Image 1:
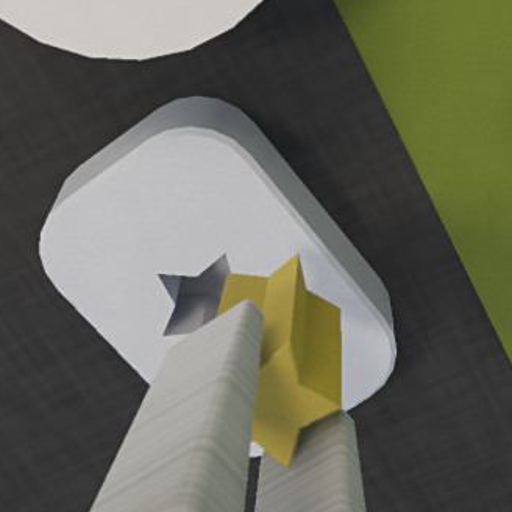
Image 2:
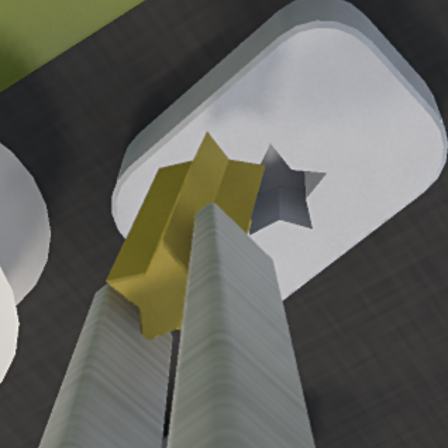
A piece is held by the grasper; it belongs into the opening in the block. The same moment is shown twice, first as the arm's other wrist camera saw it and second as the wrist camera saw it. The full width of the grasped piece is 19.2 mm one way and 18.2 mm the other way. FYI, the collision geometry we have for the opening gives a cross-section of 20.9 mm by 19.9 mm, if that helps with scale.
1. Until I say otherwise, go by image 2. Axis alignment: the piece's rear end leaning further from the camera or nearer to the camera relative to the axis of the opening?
further
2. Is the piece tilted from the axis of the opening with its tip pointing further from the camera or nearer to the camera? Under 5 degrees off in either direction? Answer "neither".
neither
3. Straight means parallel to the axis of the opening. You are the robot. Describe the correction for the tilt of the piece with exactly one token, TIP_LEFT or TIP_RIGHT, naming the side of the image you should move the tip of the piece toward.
TIP_LEFT
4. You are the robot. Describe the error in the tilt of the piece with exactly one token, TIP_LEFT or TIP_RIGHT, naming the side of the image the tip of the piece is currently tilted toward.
TIP_RIGHT
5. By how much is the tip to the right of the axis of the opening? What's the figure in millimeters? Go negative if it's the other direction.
-11.7
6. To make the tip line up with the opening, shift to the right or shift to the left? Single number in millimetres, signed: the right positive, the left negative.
11.7
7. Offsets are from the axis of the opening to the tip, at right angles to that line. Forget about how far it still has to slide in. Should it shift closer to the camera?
No
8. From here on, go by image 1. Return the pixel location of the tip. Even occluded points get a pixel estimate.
[279, 306]
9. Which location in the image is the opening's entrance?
[209, 304]
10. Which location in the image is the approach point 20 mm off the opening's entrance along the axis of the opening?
[199, 362]
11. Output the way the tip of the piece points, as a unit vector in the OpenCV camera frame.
[-0.02, -0.35, 0.94]
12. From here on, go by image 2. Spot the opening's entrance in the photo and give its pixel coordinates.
[276, 193]
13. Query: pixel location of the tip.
[214, 181]
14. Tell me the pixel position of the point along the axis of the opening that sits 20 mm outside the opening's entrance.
[276, 243]
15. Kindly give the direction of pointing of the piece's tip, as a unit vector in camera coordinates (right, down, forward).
[0.12, -0.48, 0.87]
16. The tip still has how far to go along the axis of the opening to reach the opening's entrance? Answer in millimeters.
18.9 mm
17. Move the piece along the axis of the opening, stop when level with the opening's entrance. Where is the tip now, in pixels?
[219, 137]
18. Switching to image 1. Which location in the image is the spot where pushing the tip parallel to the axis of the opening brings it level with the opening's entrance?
[281, 255]
